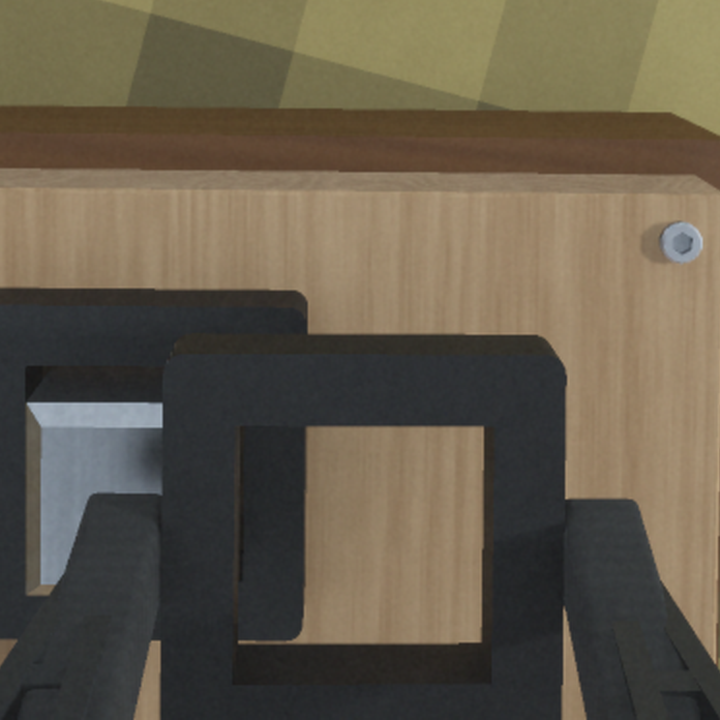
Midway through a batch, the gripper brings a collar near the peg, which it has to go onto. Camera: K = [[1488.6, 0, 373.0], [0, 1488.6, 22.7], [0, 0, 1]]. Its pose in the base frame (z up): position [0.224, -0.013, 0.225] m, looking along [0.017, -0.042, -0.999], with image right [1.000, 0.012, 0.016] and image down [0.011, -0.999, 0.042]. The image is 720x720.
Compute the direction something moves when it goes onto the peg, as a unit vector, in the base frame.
[0.00, 0.00, -1.00]

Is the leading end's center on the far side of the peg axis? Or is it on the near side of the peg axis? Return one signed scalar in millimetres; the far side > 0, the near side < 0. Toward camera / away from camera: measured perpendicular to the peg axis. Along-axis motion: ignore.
-6.2

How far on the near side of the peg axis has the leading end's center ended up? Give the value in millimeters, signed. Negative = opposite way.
6.2

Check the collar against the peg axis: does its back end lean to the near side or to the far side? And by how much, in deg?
Near side, 2°

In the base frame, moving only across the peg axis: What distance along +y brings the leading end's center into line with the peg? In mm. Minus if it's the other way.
-1.5

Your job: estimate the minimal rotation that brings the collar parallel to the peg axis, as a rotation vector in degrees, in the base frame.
[2, -1, 0]

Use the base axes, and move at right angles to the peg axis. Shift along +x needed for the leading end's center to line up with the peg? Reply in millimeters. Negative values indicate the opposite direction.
-25.1

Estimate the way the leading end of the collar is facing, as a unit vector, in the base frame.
[-0.02, -0.03, -1.00]

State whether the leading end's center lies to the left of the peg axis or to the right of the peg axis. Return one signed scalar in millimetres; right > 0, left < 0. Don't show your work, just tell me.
24.4

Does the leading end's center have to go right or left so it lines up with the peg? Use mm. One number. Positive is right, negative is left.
-24.4
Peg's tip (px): (121, 506)
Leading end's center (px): (361, 522)
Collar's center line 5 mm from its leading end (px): (362, 540)
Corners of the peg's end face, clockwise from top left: (41, 426), (202, 428), (200, 585), (40, 584)
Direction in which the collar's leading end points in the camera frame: [-0.03, -0.01, 1.00]
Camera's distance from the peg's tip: 16.6 cm
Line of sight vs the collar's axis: 19°
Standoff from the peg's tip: 7.9 mm
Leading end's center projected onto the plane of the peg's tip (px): (360, 493)
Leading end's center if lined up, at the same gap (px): (109, 535)
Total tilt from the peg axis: 2°
